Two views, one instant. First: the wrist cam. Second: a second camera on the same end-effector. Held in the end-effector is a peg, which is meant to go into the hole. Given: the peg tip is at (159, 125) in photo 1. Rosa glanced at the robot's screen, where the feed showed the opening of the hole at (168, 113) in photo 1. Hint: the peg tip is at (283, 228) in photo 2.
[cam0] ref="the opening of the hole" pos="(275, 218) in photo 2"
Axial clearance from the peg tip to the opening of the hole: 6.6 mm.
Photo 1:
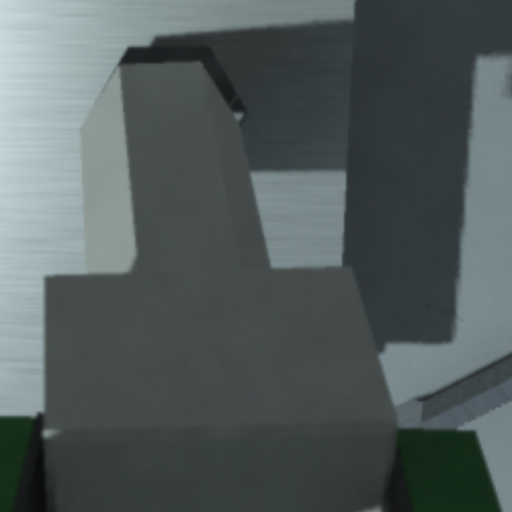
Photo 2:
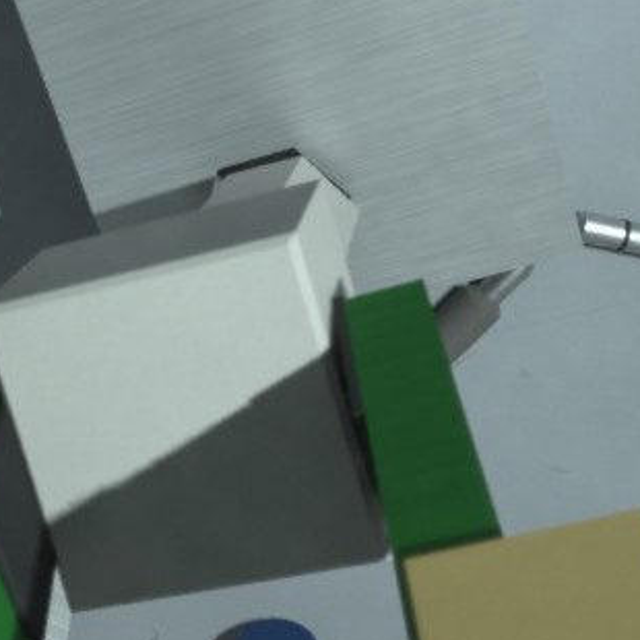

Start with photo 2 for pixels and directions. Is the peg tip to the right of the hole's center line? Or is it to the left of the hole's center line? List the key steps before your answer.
Tip at (283, 228), hole at (275, 218)
Gap along the axis ≈ 6.6 mm
Pushed straight in, it lands at (281, 214)
Its miss has a component of 7.1 px to the right
Scale that way ≈ 5.51 px/mm
Offset = 7.1 / 5.51 = 1.3 mm
Answer: Right
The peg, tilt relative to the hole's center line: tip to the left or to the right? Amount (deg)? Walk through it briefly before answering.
Tip at (283, 228)
50 mm back along its center line: (244, 303)
If it were straight, that would be at (298, 358)
The difference has a component of 47.5 px to the left
At about 6.8 px/mm, that's 47.5 / 6.8 = 7.0 mm
Its back end leans asin(7.0 / 50) = 8° that way, so its tip points to the right
Answer: Right, 8 deg
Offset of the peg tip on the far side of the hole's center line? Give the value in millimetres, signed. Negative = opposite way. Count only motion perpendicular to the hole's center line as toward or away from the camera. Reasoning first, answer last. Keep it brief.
Photo 2: tip at (283, 228), hole at (275, 218)
Photo 1: tip at (159, 125), hole at (168, 113)
Let g be the gap along the axis, d the offset away from photo 2's camera, and s the offset to the right in photo 2
s ≈ 1.3 mm
In photo 2 it looks 2.1 mm out along the axis: 0.38 g + 0.92 d - 0.01 s = 2.1
In photo 1 it looks 2.2 mm out along the axis: 0.28 g - 0.96 d - 0.07 s = 2.2
Solving: g = 6.6 mm, d = -0.4 mm
Answer: -0.4
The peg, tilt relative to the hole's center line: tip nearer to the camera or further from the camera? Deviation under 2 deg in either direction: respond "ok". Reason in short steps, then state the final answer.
Tip at (283, 228)
50 mm back along its center line: (244, 303)
If it were straight, that would be at (298, 358)
The difference has a component of 55.7 px nearer to the camera
At about 6.03 px/mm, that's 55.7 / 6.03 = 9.2 mm
Its back end leans asin(9.2 / 50) = 11° that way, so its tip points further from the camera
Answer: Further
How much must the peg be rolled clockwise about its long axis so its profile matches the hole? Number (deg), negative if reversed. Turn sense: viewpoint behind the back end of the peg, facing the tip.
0
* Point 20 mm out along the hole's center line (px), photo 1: (164, 146)
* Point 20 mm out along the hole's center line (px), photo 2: (279, 262)
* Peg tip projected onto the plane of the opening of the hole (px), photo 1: (160, 114)
